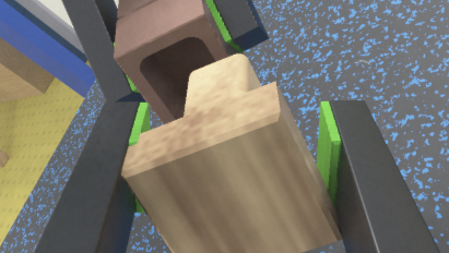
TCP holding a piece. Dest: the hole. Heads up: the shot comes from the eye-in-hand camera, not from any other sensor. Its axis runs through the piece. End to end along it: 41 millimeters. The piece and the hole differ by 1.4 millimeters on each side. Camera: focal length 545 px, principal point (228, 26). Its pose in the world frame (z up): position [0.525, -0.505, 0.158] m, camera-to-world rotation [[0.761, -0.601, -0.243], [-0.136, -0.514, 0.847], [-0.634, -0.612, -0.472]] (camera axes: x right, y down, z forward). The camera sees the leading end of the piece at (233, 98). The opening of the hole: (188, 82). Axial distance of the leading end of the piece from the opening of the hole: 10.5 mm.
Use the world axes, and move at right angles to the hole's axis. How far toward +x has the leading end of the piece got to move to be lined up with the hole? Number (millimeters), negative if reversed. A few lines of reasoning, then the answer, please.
Move to the right ≈ -11.0 mm, along [0.84, -0.01, -0.55]
Move further from the camera ≈ 0.0 mm, along [-0.55, -0.01, -0.84]
x: -11.0 × 0.84 + 0.0 × -0.55 = -9.2 mm
Answer: -9.2
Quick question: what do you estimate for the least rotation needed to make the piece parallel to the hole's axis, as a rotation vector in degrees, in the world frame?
[10, 0, 1]
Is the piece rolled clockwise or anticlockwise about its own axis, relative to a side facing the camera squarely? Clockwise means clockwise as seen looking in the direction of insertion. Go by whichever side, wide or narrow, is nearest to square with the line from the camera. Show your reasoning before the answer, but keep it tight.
Across its tip, its midline runs from (205, 109) to (262, 87)
Square to the camera, that would run from (202, 99) to (264, 98)
So it's rolled about 24° anticlockwise
Answer: anticlockwise
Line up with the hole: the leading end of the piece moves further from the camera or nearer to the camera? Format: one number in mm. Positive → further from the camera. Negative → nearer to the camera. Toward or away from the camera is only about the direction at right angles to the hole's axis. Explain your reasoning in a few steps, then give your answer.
Tip at (233, 98), hole at (188, 82)
Gap along the axis ≈ 10.5 mm
Pushed straight in, it lands at (228, 75)
Its miss has a component of 0.0 px nearer to the camera
Scale that way ≈ 2.93 px/mm
Offset = 0.0 / 2.93 = 0.0 mm
Answer: 0.0
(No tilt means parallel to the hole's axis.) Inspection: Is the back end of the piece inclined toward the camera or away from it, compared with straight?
The back end is inclined 8° toward the camera.
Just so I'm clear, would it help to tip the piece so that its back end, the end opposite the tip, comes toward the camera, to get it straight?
No
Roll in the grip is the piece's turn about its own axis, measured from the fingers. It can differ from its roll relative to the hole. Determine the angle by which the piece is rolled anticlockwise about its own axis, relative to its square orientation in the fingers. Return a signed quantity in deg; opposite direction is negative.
24
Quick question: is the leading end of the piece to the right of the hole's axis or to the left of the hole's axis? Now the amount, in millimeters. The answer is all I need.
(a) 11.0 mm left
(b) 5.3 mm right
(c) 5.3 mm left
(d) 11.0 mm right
d
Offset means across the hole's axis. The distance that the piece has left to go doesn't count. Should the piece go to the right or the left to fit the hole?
It should go to the left.
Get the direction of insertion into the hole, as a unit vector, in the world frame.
[0.00, 1.00, -0.01]
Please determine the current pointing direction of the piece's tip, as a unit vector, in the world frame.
[0.03, 0.98, -0.19]
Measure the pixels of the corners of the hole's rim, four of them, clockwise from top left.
(134, 62), (197, 32), (239, 99), (180, 127)
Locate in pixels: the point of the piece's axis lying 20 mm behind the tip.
(233, 145)
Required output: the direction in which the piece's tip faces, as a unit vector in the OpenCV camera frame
[0.01, -0.40, 0.92]
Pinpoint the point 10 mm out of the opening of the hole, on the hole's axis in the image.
(191, 104)
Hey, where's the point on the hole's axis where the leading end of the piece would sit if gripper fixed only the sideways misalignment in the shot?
(191, 106)
